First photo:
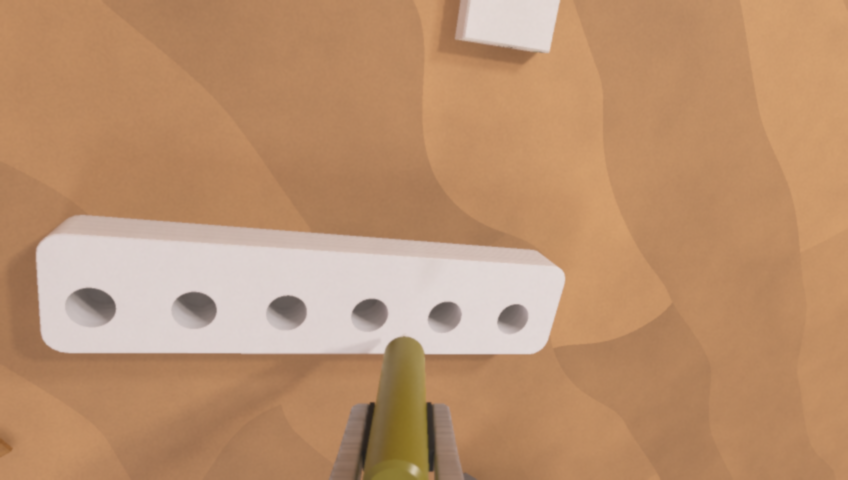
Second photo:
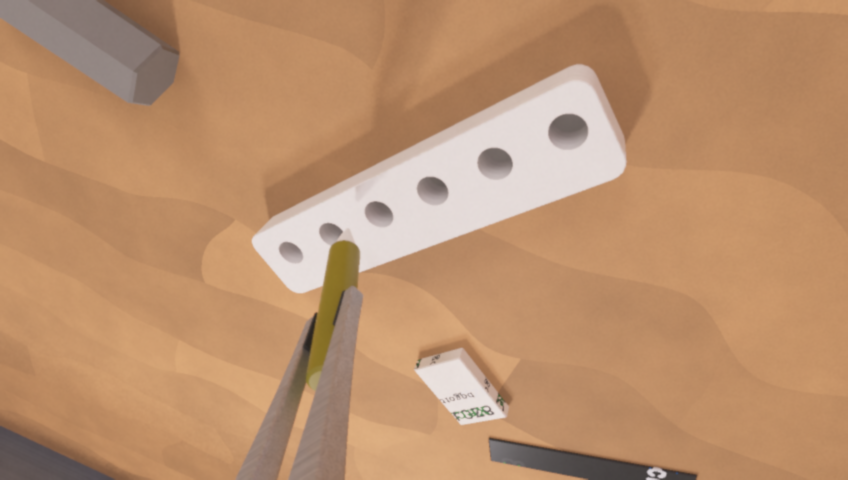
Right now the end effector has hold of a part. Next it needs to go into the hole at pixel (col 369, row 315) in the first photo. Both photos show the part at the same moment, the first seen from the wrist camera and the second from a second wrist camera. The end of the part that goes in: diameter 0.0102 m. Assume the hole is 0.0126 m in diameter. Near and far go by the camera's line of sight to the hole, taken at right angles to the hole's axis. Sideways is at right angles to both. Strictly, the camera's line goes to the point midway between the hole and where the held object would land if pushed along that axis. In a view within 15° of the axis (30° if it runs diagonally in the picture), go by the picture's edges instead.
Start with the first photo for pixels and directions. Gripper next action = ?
Tilt the part's back end 11° to the right and 16° further from the camera, pivoting on its leading end. Shift the part 8 mm to the left and 7 mm nearer to the camera. Then slide it straight in.

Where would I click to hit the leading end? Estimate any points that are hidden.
(405, 336)

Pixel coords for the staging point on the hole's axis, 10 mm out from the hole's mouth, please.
(375, 330)

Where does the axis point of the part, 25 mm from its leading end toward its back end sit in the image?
(403, 368)

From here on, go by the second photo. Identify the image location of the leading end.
(347, 230)

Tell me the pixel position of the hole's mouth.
(378, 214)

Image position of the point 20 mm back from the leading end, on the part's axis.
(343, 259)

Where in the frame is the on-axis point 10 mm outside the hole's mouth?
(369, 227)

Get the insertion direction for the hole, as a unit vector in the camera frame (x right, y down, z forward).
[0.29, -0.56, 0.77]

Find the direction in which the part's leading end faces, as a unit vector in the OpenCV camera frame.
[-0.04, -0.56, 0.83]

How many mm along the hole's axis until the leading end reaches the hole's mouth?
9 mm

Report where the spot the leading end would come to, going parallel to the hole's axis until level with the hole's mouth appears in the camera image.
(356, 218)

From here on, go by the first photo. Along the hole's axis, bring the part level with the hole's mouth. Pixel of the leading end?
(399, 322)

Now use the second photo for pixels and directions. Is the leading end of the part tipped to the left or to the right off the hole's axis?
left

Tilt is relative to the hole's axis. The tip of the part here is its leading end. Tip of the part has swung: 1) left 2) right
1
